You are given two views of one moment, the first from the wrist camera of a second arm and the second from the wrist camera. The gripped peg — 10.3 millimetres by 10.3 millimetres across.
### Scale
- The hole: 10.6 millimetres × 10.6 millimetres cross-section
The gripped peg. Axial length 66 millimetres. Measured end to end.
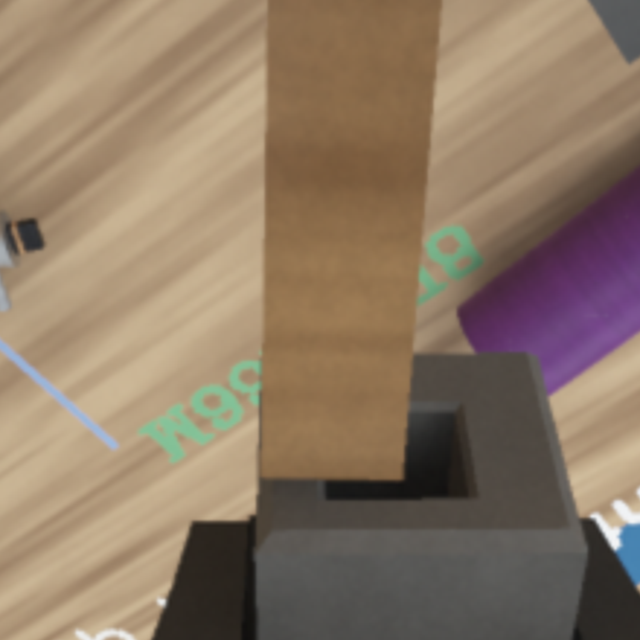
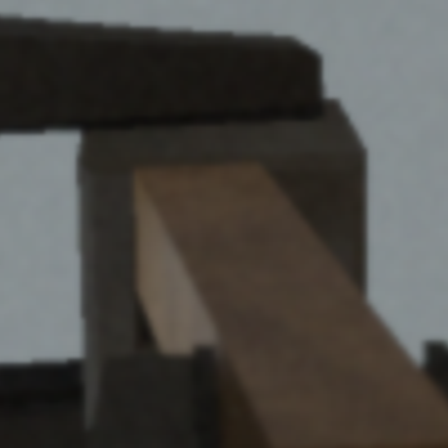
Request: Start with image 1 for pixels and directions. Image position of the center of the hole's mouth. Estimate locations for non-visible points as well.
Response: (393, 448)

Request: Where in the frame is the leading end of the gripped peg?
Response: (329, 443)

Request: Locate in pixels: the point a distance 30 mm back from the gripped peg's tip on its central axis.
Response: (348, 46)

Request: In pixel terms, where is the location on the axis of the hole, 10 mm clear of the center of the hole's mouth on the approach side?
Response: (399, 340)

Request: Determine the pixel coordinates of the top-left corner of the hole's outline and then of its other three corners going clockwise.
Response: (322, 406), (455, 405), (470, 494), (325, 494)

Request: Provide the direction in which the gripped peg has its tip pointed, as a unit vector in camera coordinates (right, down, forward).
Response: [-0.02, 0.84, 0.53]

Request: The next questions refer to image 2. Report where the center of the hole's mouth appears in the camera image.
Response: (203, 281)

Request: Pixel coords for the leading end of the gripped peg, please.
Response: (197, 226)

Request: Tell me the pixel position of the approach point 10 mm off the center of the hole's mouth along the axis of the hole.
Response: (206, 312)

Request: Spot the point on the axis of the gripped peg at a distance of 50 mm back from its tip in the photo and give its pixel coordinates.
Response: (316, 434)

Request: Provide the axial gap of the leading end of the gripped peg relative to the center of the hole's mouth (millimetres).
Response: 1 mm

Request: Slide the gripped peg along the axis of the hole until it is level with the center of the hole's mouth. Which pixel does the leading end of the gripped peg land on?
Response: (197, 223)

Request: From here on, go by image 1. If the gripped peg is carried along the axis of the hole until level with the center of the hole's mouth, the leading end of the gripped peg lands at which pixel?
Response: (329, 452)

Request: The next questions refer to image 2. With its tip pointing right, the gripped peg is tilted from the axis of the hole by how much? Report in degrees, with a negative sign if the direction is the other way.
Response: -7

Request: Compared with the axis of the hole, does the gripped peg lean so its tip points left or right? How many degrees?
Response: Left, 7 degrees

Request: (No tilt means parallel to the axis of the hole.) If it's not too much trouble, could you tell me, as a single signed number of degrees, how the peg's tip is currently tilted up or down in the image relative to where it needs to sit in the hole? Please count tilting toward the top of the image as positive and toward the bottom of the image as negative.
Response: +2°

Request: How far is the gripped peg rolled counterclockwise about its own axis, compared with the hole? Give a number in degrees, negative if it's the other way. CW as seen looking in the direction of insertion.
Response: 0

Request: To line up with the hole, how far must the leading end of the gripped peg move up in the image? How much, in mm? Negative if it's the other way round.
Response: -5

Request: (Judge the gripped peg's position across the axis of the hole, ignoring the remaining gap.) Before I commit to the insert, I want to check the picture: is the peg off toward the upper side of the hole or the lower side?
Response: It's off toward the upper side in the picture.

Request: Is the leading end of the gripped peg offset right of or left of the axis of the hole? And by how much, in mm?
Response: Left, 1 mm

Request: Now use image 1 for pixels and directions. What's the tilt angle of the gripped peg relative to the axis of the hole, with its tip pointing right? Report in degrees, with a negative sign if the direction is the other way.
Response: -1
